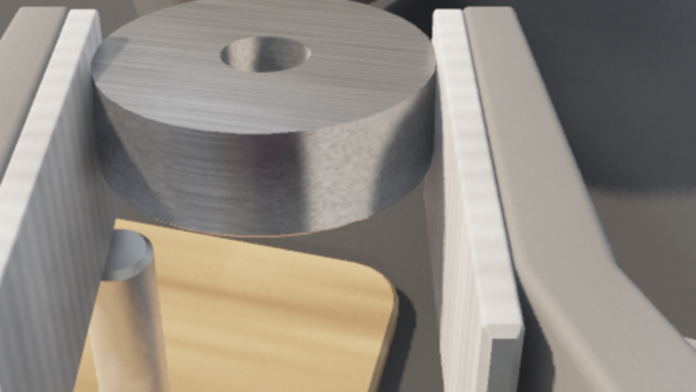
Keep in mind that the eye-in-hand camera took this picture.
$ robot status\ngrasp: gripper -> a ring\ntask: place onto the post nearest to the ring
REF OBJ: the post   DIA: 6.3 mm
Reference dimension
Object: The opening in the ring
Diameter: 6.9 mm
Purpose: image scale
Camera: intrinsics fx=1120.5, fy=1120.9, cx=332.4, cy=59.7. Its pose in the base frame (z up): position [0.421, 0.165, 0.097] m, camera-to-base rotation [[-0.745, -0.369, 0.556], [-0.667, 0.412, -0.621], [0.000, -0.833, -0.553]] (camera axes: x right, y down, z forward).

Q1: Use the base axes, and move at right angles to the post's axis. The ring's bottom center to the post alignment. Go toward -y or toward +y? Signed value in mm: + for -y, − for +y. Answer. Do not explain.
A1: -9

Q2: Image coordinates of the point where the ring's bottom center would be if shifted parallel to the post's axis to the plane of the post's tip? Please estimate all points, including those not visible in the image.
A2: (271, 244)

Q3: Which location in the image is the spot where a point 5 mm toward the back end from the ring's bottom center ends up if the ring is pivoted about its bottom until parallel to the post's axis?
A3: (265, 97)

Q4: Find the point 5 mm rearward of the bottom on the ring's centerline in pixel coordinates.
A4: (266, 91)

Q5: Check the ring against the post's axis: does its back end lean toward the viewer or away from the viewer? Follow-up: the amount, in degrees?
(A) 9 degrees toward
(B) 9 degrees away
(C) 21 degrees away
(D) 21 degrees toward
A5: B

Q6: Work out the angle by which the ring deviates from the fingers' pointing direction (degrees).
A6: 98 degrees

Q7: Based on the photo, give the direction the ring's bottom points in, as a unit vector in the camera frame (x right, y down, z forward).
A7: [0.00, 0.91, 0.41]

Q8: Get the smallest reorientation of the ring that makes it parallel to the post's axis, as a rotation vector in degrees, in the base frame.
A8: [-7, -6, 0]

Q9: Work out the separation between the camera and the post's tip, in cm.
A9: 9.7 cm

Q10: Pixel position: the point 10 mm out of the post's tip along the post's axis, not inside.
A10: (101, 155)

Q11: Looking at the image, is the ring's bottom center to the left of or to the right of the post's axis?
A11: Right

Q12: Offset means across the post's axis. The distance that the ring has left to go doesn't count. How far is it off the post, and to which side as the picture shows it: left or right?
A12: 13 mm to the right

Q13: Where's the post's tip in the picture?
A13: (114, 249)

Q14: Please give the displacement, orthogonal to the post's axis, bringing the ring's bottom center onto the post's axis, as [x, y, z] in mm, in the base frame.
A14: [9.3, 9.2, 0.0]

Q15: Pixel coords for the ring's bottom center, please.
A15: (267, 148)

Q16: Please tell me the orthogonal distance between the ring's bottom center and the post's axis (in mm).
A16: 13 mm
